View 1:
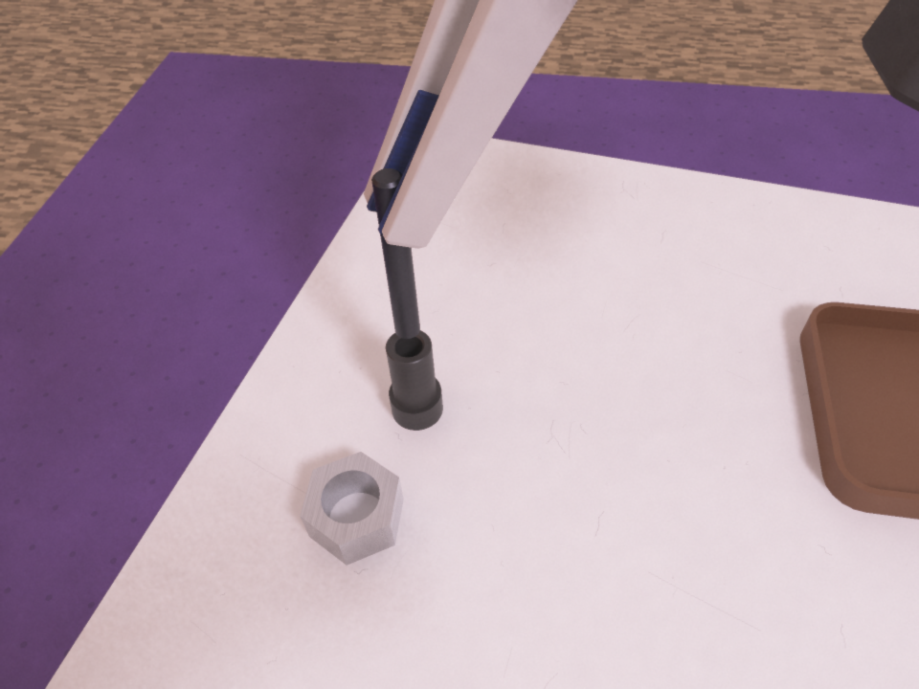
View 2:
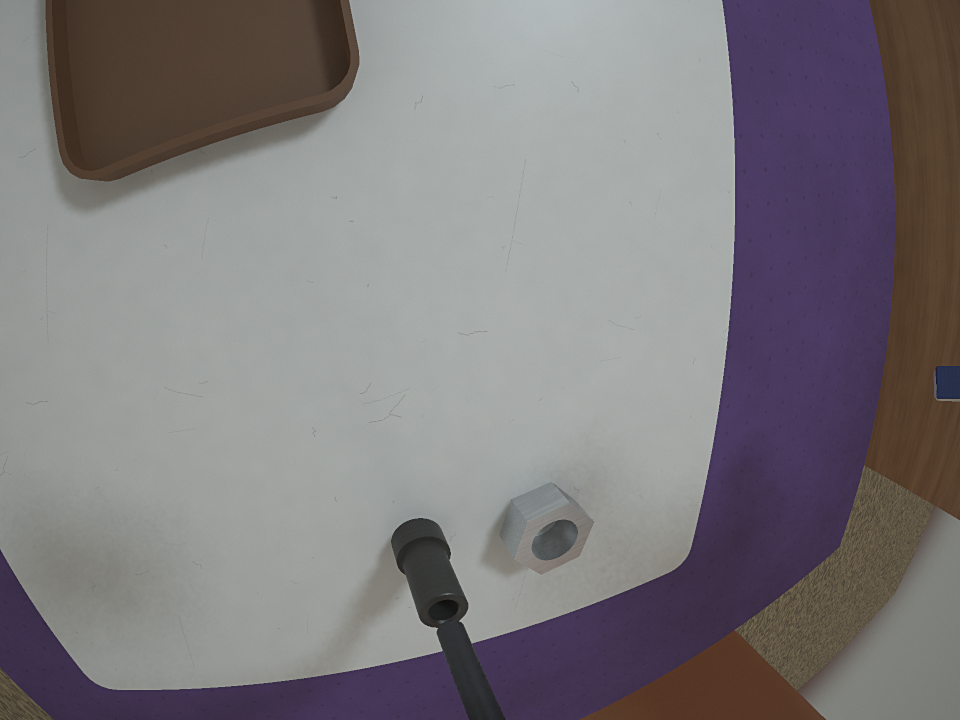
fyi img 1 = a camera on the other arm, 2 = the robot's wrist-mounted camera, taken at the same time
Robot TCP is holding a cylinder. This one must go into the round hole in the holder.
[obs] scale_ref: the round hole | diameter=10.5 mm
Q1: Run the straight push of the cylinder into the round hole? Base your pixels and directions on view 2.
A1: Yes. It's lined up and straight, so push it straight in.
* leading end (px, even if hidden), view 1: [407, 330]
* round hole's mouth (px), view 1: [408, 345]
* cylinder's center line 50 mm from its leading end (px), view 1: [393, 225]
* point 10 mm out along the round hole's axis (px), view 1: [406, 327]
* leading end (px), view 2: [449, 627]
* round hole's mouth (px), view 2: [444, 611]
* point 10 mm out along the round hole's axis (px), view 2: [452, 632]
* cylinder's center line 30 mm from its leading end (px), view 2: [479, 700]
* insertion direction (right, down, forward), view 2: [-0.32, -0.29, 0.90]
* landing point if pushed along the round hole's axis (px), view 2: [443, 611]
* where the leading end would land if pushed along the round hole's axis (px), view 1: [409, 344]
